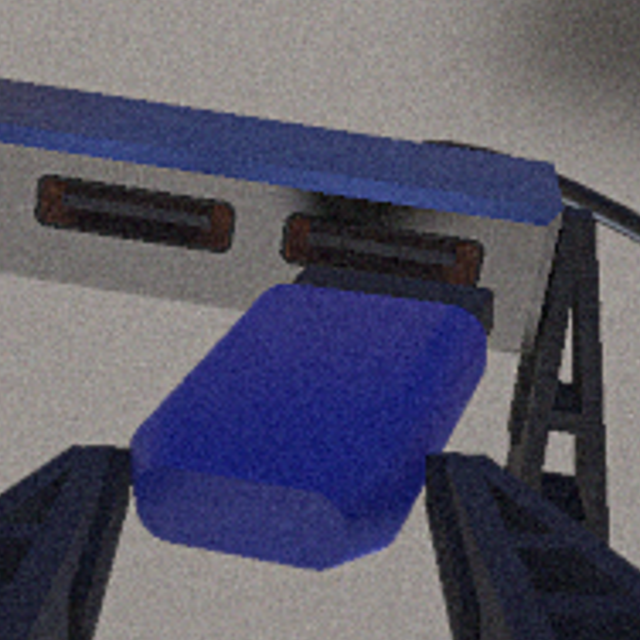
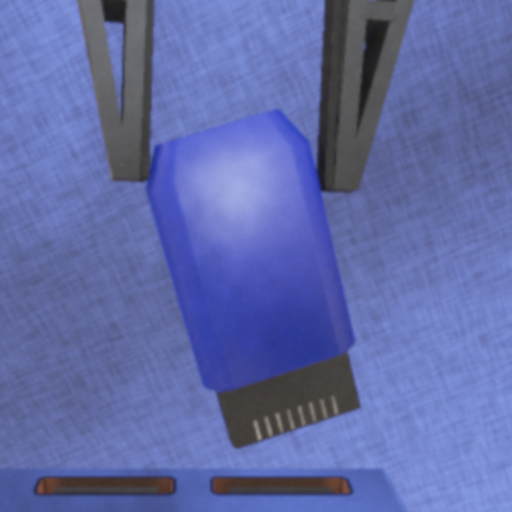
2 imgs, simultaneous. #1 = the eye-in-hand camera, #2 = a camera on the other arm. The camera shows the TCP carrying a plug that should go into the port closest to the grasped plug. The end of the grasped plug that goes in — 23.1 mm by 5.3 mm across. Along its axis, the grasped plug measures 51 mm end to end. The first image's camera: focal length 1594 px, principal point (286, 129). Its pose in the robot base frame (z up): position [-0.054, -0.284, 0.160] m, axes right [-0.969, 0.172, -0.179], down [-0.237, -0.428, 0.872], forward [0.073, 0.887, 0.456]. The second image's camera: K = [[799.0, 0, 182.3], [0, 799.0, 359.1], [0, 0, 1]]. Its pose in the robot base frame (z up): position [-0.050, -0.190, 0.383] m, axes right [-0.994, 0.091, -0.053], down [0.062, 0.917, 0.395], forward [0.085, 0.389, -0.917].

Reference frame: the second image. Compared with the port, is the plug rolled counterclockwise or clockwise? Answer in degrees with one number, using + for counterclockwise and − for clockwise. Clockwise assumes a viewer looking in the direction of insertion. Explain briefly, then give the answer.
Across its tip, its midline runs from (231, 445) to (357, 404)
Matched to the port, that would run from (230, 441) to (360, 407)
So it's rolled about 9° counterclockwise
Answer: 9
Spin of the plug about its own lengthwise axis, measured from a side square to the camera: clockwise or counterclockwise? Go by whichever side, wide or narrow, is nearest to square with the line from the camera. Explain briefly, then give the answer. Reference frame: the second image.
Across its tip, its midline runs from (231, 445) to (357, 404)
Square to the camera, that would run from (230, 440) to (360, 408)
So it's rolled about 11° counterclockwise
Answer: Counterclockwise
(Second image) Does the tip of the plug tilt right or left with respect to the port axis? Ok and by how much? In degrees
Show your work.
Tip at (294, 424)
50 mm back along its center line: (218, 135)
If it were straight, that would be at (309, 123)
The difference has a component of 90.9 px left
At about 6.51 px/mm, that's 90.9 / 6.51 = 14.0 mm
Its rear end leans asin(14.0 / 50) = 16° that way, so its tip points right
Answer: Right, 16 degrees
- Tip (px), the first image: (397, 297)
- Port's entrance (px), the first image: (381, 252)
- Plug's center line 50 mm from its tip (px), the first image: (243, 510)
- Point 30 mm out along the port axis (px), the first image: (376, 380)
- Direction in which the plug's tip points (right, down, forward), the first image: [0.34, -0.28, 0.90]
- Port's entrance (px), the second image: (280, 485)
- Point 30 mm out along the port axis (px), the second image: (288, 323)
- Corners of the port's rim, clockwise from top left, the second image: (213, 478), (344, 478), (350, 493), (214, 493)
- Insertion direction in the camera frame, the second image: [0.00, 0.94, 0.33]
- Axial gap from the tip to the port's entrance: 11.6 mm
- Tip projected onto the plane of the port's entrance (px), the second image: (291, 484)
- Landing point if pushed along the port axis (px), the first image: (398, 251)
